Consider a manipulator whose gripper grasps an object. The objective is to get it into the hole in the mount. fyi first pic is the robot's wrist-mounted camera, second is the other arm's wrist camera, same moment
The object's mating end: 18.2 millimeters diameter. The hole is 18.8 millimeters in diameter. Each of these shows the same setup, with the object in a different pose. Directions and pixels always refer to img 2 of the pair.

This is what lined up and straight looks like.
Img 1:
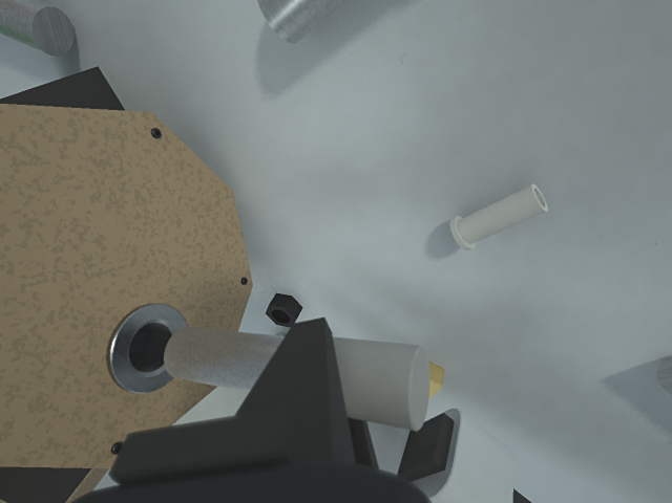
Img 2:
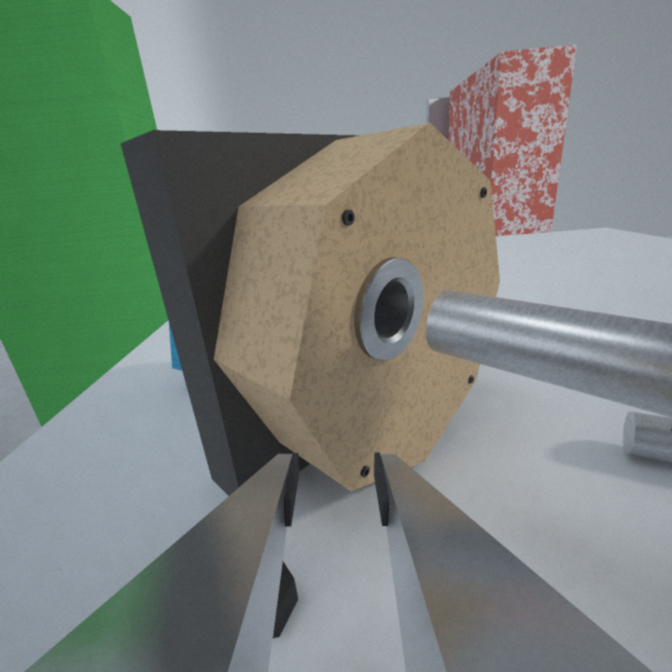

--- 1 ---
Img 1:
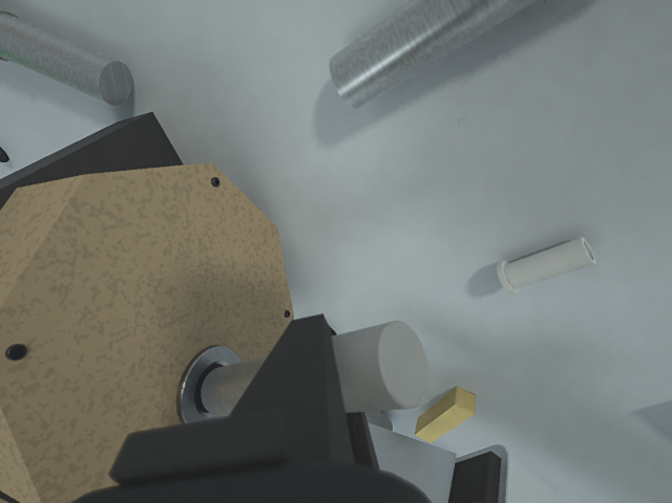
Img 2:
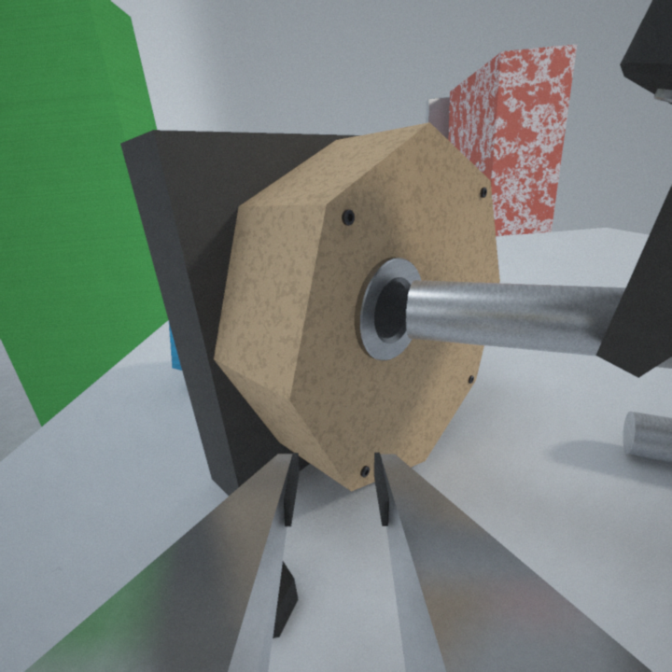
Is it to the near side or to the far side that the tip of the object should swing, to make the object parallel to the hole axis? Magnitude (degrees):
far side, 21°
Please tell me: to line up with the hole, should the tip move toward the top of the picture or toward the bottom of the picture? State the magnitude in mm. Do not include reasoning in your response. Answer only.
down, 1.5 mm
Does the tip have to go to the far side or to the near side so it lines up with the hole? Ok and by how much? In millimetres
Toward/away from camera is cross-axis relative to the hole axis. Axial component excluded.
near side, 0.9 mm
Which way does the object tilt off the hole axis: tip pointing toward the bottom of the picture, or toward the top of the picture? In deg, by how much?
down, 8°
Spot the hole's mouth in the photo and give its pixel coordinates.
(395, 310)

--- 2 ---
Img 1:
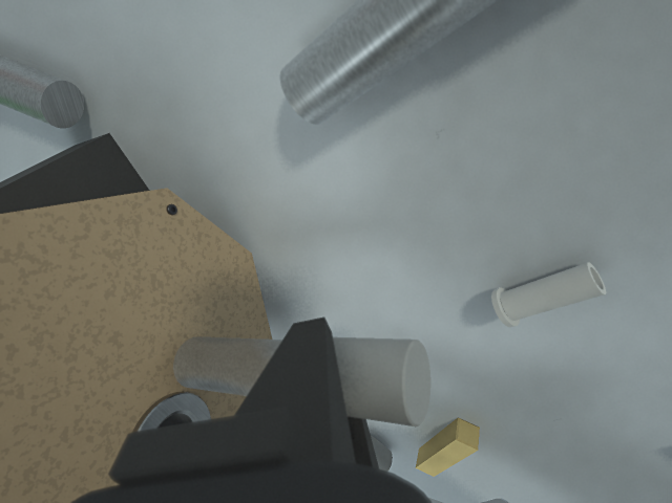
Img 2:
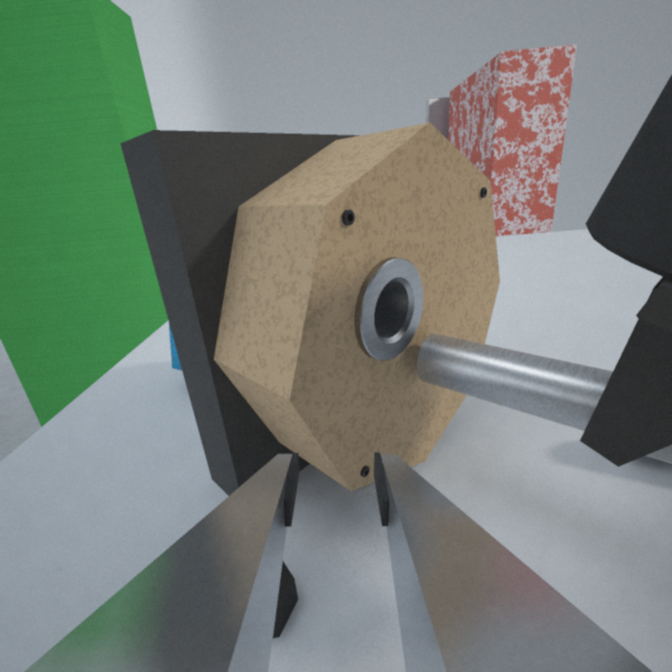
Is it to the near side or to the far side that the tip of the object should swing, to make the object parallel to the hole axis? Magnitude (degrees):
far side, 3°
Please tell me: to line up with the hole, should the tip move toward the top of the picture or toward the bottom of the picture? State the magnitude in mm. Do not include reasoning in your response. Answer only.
up, 12.5 mm
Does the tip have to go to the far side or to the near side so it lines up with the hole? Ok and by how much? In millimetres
near side, 24.8 mm
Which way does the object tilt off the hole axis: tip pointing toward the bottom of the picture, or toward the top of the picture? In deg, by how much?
down, 2°
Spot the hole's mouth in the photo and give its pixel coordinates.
(395, 310)

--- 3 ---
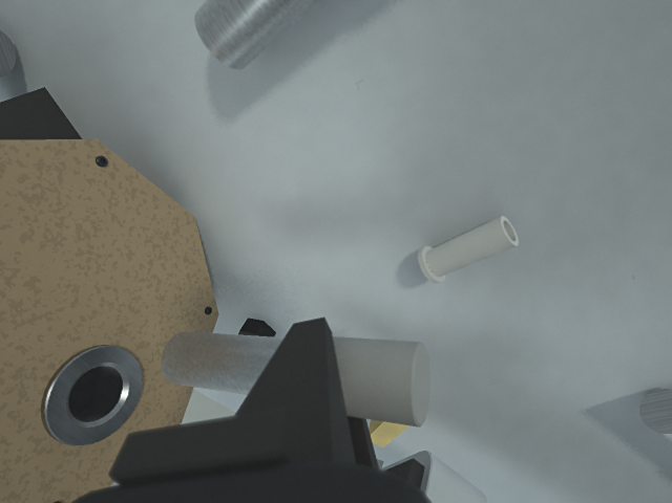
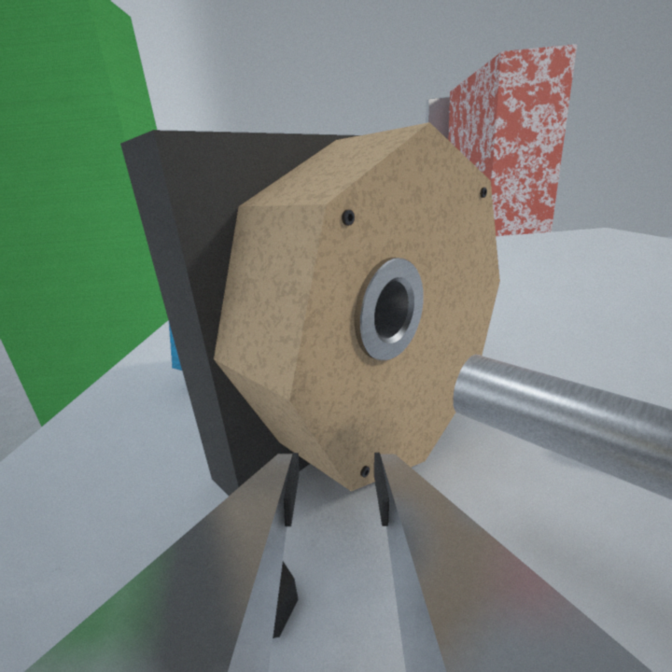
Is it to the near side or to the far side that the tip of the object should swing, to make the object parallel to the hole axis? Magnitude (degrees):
far side, 1°
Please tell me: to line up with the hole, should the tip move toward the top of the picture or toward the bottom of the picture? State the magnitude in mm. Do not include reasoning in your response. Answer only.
up, 15.8 mm
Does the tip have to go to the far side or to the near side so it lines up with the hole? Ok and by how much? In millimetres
near side, 9.0 mm
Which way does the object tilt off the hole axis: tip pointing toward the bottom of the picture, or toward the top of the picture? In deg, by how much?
up, 1°
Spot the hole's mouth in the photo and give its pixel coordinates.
(395, 310)

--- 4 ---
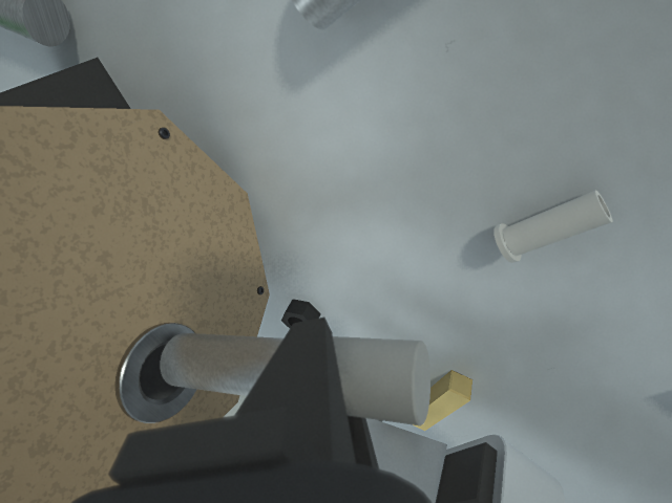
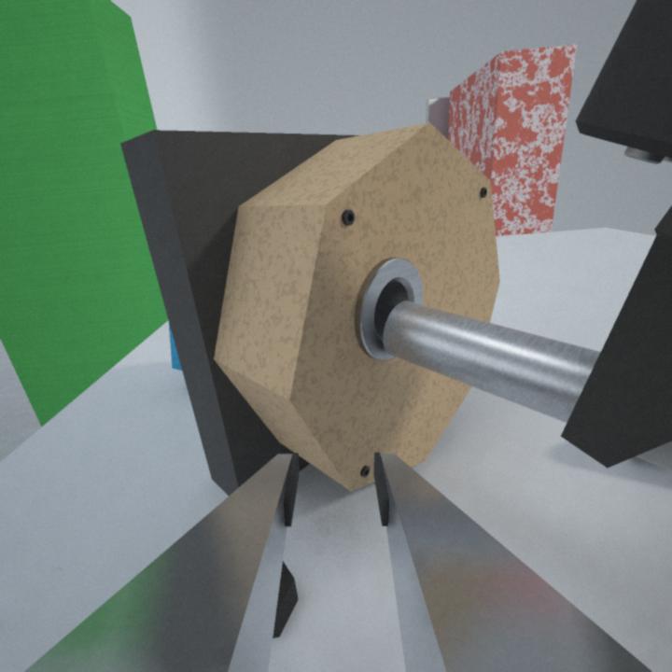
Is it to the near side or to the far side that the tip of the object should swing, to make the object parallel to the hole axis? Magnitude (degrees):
far side, 2°
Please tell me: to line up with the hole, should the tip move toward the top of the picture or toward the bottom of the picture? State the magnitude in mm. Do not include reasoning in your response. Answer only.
up, 5.1 mm
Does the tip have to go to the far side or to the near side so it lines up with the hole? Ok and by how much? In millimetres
near side, 2.3 mm
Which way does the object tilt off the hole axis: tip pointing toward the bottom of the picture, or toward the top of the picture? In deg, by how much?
up, 3°
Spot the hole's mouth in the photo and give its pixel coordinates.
(395, 310)
